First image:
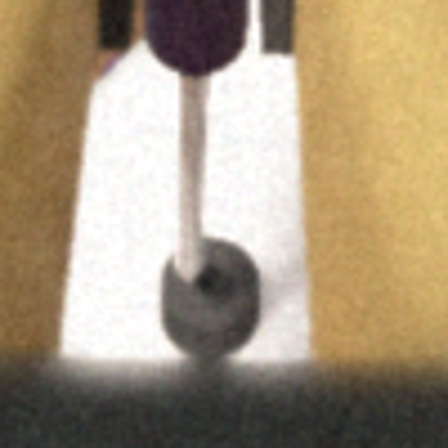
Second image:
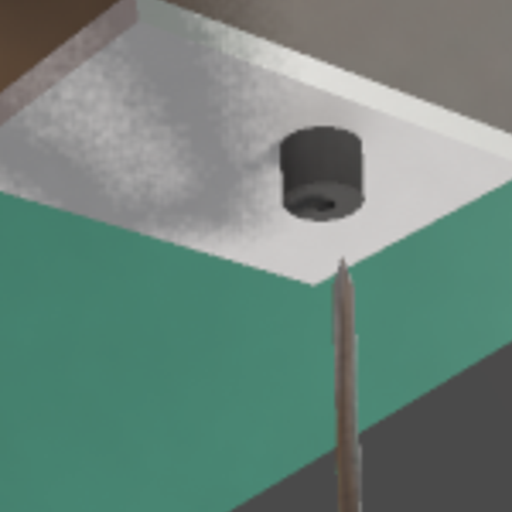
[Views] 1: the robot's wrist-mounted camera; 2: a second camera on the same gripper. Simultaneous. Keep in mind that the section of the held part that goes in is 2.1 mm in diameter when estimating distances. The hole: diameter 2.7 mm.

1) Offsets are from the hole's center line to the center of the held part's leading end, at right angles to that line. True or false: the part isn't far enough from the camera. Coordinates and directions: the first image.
True
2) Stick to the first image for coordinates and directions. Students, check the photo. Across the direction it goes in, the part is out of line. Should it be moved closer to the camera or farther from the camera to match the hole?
Farther
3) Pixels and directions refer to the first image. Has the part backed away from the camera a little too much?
No
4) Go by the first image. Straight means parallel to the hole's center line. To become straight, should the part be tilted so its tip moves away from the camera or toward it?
It should be tilted so its tip moves toward the camera.
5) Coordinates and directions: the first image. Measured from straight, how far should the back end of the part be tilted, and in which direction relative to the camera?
2.3°, away from the camera
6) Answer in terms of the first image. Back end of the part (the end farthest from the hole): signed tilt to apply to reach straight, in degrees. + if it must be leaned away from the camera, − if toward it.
2.3°
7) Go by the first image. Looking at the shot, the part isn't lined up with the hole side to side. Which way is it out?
Left
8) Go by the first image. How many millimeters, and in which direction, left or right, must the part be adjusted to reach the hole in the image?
1.7 mm, right
